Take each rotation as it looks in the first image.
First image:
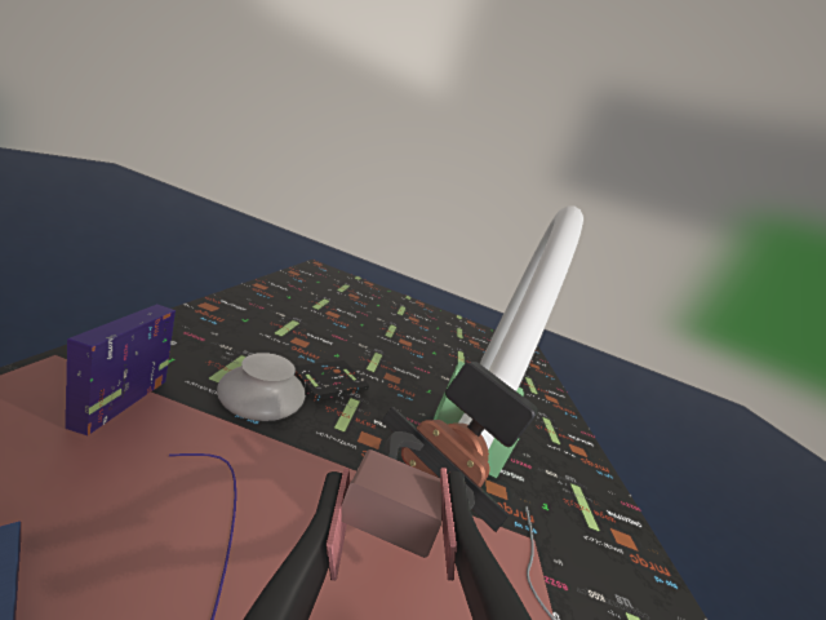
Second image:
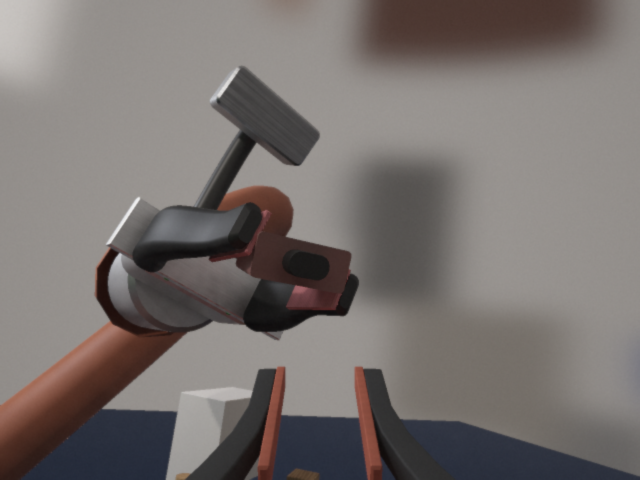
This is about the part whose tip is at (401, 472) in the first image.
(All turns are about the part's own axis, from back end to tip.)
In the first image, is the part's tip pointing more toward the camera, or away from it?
away
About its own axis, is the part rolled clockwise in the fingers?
yes
